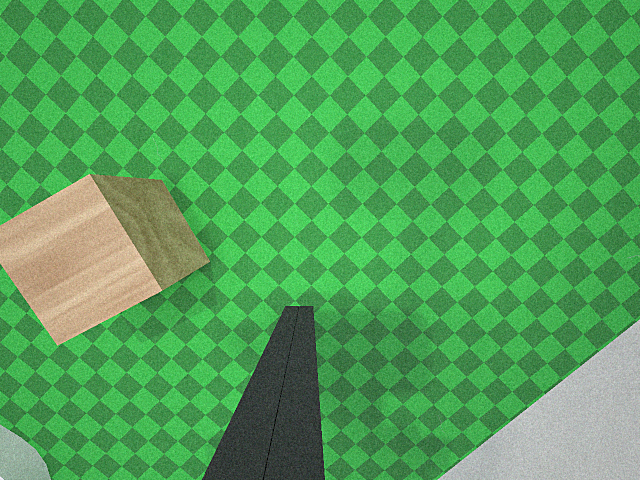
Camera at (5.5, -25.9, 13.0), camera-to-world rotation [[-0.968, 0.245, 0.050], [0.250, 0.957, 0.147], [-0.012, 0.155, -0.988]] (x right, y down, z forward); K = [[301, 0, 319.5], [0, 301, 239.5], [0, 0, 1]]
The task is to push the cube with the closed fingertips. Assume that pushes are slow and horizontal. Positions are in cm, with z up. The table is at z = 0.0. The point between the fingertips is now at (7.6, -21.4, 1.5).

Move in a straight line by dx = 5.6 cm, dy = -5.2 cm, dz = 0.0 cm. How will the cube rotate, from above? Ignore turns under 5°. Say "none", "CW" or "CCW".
CCW
